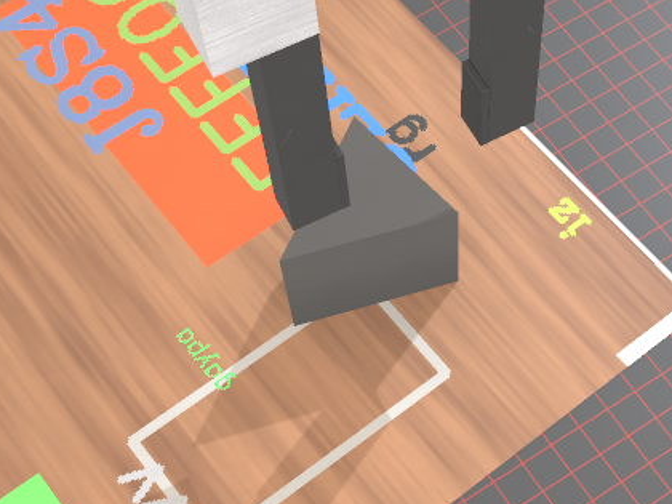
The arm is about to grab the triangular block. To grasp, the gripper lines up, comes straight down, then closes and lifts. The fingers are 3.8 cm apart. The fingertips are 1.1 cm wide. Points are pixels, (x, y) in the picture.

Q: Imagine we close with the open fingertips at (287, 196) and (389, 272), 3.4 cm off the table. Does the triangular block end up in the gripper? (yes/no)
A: yes
